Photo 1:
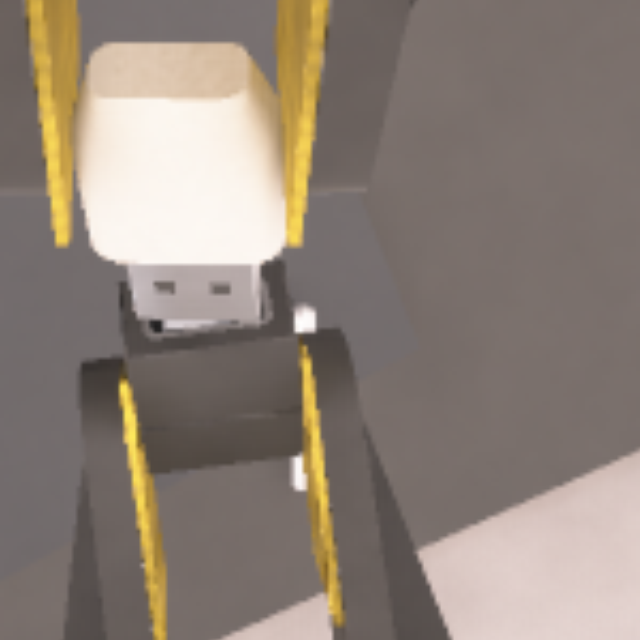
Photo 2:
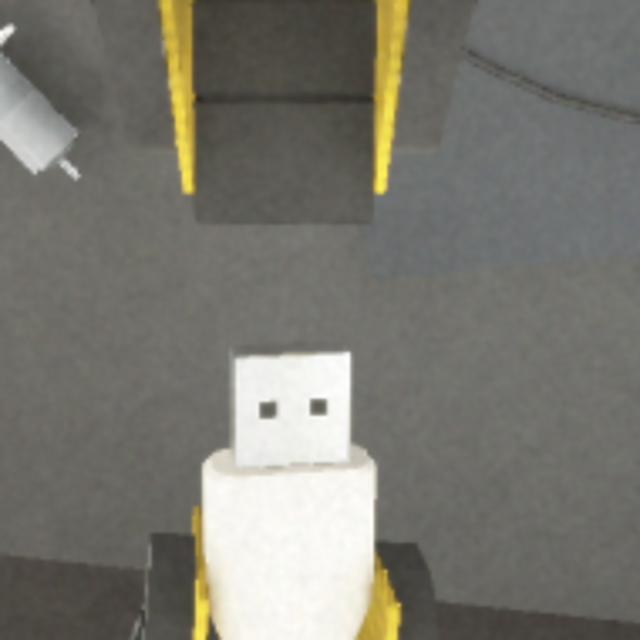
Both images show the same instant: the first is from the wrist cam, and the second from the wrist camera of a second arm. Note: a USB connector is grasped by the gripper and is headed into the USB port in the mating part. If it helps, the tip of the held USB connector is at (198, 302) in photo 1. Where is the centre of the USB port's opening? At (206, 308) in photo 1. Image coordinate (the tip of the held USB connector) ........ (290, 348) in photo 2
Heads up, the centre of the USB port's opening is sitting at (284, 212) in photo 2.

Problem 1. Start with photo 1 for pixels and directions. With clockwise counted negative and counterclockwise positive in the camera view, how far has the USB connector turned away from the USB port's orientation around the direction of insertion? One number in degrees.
-10.5°
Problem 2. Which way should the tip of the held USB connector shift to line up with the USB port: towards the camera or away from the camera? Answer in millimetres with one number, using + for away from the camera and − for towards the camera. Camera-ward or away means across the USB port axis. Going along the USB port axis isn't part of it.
8.9
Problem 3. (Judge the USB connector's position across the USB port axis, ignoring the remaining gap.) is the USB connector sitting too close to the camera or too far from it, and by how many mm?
too close to the camera, 8.9 mm
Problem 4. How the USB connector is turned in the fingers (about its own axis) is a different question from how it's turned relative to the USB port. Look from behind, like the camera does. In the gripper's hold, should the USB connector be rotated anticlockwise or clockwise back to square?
It should be rotated anticlockwise by 5.0 degrees.
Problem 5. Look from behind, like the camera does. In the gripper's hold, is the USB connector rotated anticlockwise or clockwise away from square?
It's rotated clockwise by 5.0 degrees.
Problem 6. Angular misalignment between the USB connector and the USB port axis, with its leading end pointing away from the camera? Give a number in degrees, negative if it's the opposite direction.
4.1
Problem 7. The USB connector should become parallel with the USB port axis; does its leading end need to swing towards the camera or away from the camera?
towards
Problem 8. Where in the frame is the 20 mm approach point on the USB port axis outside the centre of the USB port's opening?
(189, 183)
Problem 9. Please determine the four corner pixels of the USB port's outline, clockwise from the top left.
(147, 297), (259, 282), (266, 318), (150, 334)
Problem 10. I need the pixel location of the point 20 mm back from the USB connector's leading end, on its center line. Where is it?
(182, 174)
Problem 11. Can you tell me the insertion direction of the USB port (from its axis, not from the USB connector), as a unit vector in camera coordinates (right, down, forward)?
[0.10, 0.68, 0.73]
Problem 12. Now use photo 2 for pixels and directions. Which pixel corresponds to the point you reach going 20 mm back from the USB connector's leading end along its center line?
(289, 530)
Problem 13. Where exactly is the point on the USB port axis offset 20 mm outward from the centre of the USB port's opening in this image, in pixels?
(284, 383)
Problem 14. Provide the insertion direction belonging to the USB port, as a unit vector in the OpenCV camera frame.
[0.00, -0.98, -0.20]
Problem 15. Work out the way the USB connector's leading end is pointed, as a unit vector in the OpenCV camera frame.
[0.00, -0.99, -0.13]
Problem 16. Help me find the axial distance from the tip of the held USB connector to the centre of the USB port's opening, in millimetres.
12.4
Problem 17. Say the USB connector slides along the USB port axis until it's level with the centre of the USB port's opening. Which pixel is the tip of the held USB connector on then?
(290, 232)
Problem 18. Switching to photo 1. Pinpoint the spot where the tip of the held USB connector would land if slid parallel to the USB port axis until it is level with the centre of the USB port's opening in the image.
(209, 375)
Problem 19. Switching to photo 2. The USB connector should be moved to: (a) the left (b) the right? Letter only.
a
